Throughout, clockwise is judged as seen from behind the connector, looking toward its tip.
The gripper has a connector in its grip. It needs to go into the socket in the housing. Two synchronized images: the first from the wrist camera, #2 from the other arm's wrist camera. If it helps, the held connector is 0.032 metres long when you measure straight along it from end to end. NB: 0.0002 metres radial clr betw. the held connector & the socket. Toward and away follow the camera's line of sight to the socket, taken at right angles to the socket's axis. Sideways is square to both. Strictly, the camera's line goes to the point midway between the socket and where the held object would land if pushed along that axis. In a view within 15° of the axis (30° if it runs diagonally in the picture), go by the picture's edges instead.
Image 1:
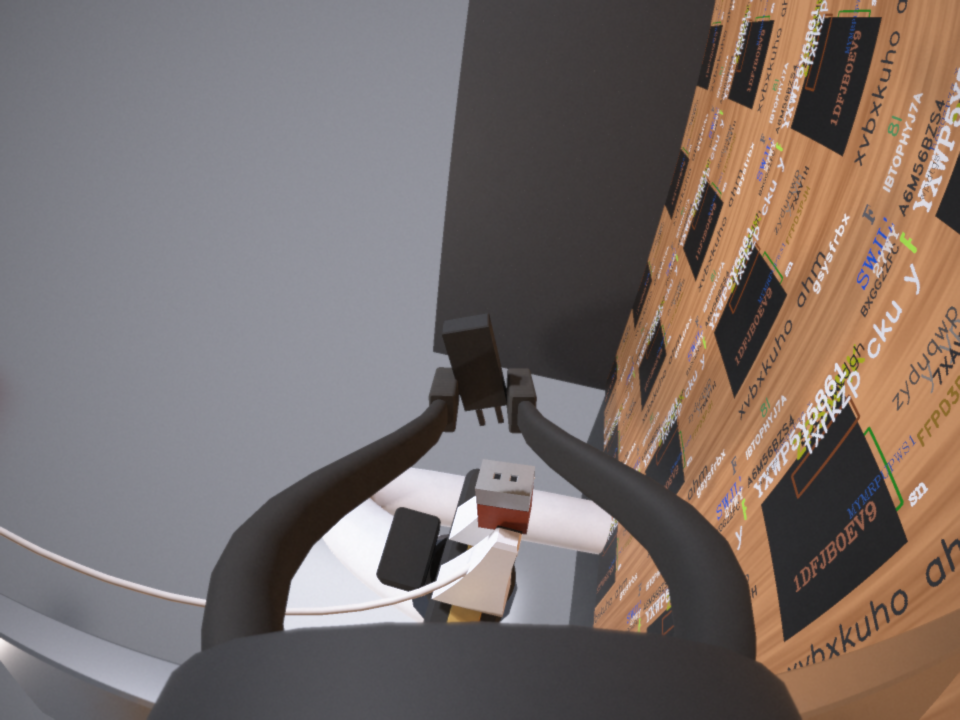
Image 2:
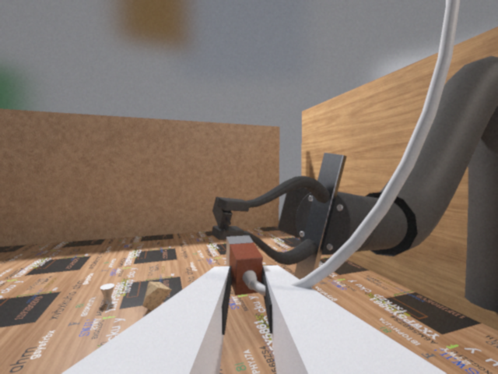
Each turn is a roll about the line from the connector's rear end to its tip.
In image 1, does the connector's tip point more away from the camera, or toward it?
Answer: away
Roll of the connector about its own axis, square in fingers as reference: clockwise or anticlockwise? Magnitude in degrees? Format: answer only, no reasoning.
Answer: 0.8° clockwise
